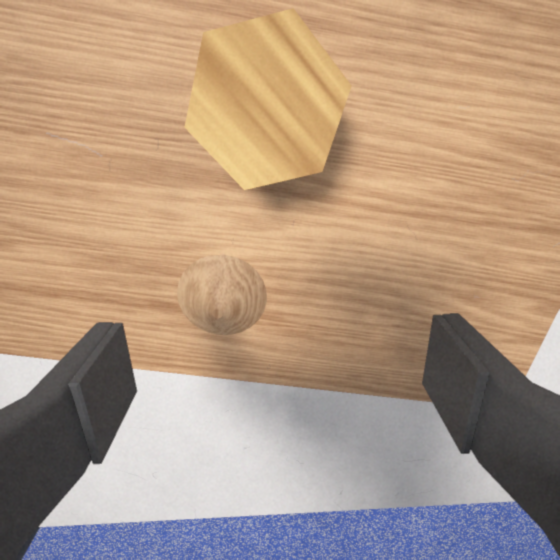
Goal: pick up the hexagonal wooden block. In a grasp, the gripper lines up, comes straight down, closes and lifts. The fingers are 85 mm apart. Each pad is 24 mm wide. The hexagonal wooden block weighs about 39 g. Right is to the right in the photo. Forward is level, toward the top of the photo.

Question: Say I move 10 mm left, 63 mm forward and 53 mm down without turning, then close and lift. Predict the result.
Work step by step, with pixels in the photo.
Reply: Open fingertips: [125, 118] and [368, 113]
Their height above the table: 19 mm
Way in: clear.
The fingers overlap it by 19 mm from their tips.
Width at the pads: 50 mm
Once gripped, the pads press on it head-on.
Weight: about 39 g
Center of mass: [267, 107], 2 mm horizontally from the middle of where it's gripped
The pads can hold that.
Answer: It's held firmly, and lifts cleanly.

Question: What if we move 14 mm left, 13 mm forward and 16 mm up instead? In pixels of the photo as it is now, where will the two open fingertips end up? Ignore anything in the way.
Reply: [38, 353] and [402, 343]

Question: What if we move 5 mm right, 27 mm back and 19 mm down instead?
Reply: [175, 388] and [408, 382]

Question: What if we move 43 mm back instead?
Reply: [151, 465] and [406, 457]

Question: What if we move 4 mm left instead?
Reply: [117, 357] and [413, 350]

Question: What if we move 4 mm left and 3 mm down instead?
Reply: [120, 352] and [408, 344]

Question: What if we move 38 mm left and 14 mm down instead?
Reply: [26, 333] and [293, 326]

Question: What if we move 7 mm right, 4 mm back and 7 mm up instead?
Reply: [149, 385] and [456, 377]
